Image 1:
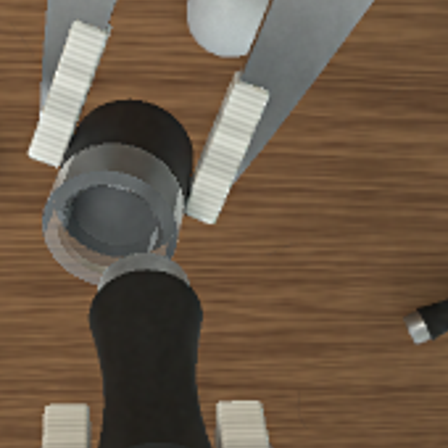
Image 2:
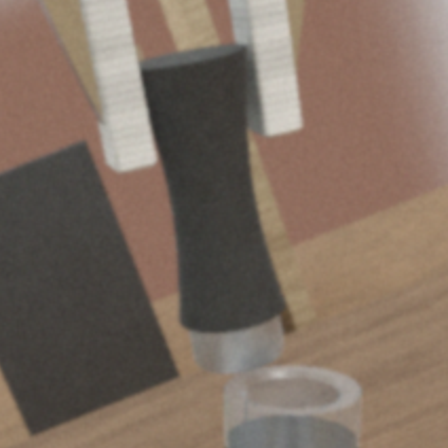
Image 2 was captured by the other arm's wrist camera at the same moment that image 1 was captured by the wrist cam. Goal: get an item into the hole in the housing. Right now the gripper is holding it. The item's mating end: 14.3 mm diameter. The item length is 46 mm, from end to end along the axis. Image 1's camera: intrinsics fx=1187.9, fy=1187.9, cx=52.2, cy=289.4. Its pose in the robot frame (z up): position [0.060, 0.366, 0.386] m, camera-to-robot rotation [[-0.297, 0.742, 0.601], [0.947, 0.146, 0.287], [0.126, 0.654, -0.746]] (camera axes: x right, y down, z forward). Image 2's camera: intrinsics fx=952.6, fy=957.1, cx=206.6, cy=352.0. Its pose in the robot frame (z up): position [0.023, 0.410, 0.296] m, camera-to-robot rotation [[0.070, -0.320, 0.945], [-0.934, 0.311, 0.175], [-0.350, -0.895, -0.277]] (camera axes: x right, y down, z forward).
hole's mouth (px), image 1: (109, 230)
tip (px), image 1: (143, 290)
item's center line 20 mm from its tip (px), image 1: (148, 368)
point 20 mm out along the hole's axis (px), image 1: (86, 307)
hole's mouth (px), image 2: (292, 388)
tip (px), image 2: (239, 354)
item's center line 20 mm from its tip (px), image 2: (218, 233)
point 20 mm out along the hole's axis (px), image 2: (293, 260)
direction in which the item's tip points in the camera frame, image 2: [0.17, 0.90, 0.39]
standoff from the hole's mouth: 3.5 mm
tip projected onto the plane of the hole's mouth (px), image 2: (239, 375)
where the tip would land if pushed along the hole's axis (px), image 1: (146, 277)
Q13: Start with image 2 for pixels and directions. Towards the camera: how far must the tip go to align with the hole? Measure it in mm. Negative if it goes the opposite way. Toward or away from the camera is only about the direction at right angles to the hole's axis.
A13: 5.7
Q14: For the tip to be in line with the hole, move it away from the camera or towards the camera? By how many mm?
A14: 5.7 mm towards
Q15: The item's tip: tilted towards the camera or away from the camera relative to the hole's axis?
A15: away
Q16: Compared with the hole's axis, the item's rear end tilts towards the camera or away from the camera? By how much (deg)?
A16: 5° towards
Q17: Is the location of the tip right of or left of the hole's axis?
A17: left
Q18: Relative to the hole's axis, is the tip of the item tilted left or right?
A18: right
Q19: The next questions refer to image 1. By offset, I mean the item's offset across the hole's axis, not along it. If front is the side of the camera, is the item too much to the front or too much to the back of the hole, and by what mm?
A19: Too much to the back, 6.6 mm.
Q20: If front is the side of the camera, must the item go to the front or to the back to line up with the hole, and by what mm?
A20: To the front, 6.6 mm.
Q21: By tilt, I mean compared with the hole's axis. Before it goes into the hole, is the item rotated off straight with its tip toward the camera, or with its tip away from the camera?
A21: It's rotated with its tip away from the camera.
